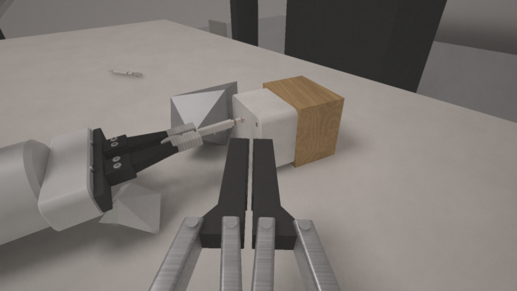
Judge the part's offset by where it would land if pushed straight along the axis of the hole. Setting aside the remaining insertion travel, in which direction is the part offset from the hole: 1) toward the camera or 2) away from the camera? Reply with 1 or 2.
2

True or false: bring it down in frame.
True

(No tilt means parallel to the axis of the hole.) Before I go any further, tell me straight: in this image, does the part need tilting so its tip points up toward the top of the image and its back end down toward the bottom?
No

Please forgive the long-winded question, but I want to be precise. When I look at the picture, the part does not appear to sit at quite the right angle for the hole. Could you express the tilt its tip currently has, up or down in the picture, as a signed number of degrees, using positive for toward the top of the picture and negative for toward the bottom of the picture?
+3°

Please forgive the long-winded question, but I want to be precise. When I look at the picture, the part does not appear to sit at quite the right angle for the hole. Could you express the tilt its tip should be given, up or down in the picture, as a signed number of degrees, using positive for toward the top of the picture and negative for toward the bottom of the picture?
-3°

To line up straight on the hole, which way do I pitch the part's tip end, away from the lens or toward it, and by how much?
Away from the lens, 6°

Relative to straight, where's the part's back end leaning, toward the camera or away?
It's leaning away from the camera.
